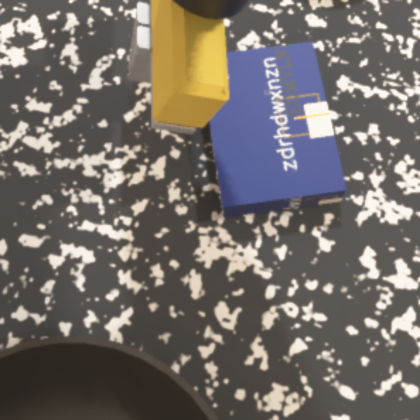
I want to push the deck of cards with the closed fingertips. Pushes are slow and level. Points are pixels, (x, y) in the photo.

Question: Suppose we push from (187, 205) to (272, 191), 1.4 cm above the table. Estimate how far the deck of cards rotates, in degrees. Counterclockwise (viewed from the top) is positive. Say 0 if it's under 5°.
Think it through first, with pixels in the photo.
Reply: In the photo, it goes mostly right.
The center of mass is at (269, 127).
The push's line passes below the center of mass.
Pushing right, below the center of mass, turns it counterclockwise.
Answer: 31
